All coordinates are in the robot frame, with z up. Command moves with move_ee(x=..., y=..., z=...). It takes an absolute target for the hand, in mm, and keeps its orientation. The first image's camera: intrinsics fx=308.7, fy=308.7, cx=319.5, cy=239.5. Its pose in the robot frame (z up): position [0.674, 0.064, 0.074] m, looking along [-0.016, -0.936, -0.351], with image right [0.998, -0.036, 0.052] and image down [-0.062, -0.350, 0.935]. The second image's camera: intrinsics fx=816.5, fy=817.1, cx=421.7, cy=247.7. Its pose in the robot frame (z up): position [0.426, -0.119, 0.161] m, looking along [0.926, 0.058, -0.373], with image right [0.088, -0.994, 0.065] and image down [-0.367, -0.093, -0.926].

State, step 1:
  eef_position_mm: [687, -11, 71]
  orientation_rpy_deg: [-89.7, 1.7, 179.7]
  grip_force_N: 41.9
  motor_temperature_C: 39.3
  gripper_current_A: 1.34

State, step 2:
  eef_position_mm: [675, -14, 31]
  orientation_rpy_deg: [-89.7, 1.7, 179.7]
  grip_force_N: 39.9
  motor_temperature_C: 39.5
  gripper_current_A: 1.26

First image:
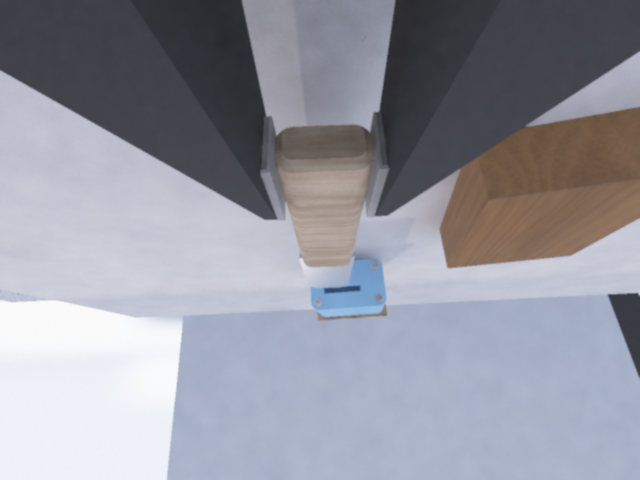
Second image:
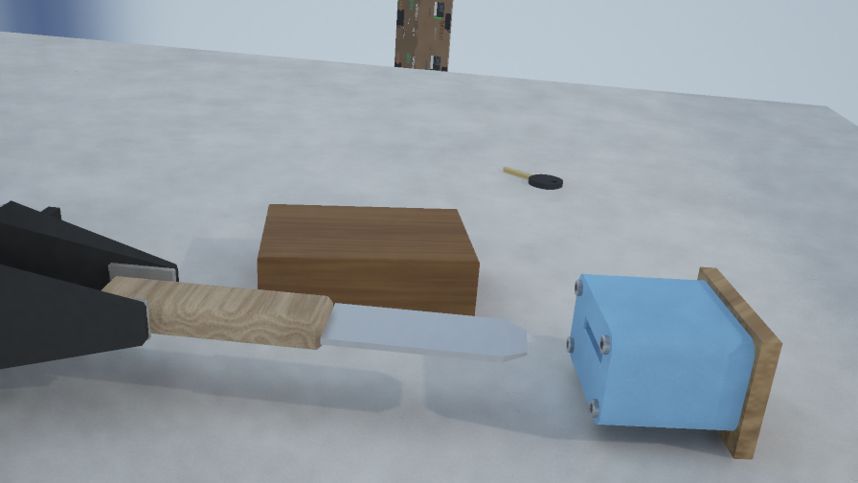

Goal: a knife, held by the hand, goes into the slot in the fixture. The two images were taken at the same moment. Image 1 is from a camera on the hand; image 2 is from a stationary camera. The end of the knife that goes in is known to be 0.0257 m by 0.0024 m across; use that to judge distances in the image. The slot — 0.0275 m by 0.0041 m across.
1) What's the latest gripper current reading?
1.26 A
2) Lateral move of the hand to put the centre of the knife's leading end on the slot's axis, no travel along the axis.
move_ee(x=683, y=-13, z=29)
